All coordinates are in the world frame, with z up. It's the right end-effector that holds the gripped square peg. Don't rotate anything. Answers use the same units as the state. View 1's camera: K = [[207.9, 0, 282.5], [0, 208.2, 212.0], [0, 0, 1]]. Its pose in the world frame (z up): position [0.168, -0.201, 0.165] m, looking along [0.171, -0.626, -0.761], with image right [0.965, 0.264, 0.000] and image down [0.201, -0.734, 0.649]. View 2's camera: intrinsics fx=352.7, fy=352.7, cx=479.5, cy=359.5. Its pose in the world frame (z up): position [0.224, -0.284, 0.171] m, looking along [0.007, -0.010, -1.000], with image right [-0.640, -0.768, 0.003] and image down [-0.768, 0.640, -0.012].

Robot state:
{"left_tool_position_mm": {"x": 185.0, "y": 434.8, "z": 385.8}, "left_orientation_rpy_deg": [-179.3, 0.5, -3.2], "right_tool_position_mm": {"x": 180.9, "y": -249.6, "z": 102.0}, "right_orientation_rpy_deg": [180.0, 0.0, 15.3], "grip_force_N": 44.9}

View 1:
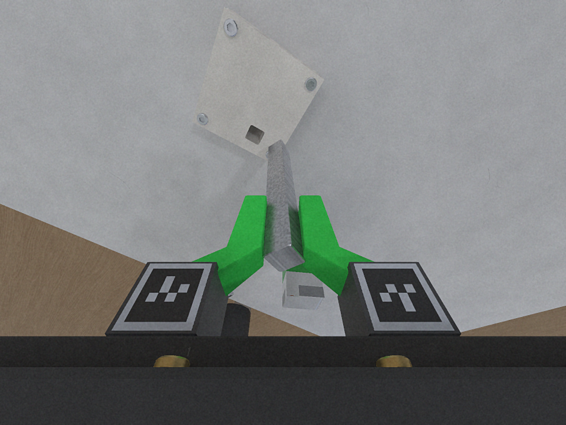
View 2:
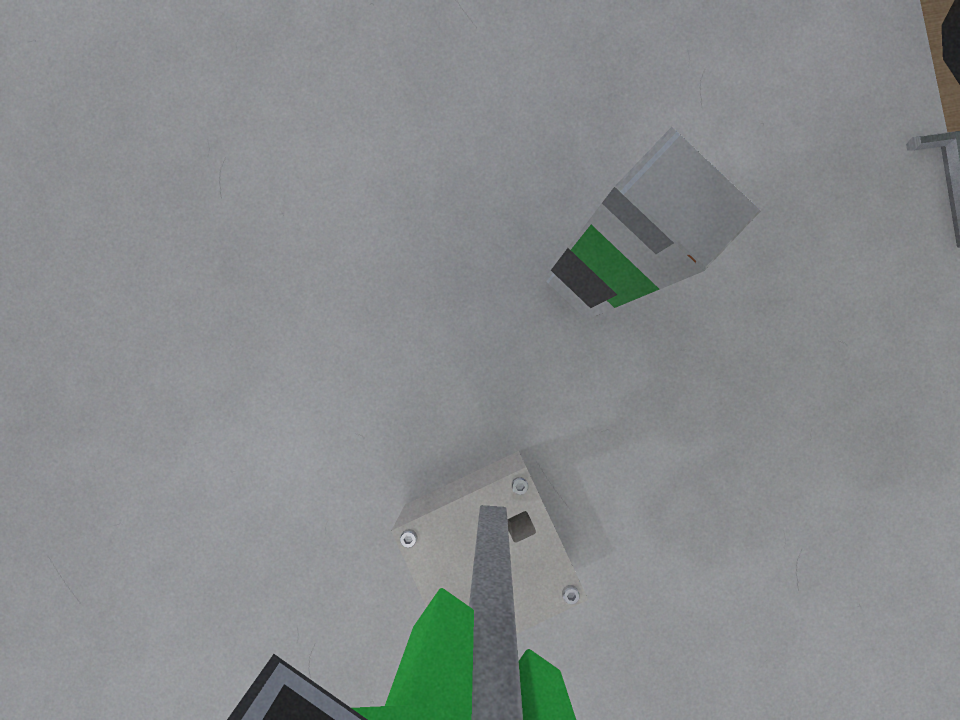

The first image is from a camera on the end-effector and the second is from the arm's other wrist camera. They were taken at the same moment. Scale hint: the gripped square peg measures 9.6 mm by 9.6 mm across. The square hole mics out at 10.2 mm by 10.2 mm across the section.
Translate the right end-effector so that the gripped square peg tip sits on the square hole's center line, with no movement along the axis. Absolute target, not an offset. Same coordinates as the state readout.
{"x": 164.8, "y": -251.8, "z": 102.0}
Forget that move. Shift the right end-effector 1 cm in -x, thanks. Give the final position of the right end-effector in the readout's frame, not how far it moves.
{"x": 170.9, "y": -249.6, "z": 102.0}
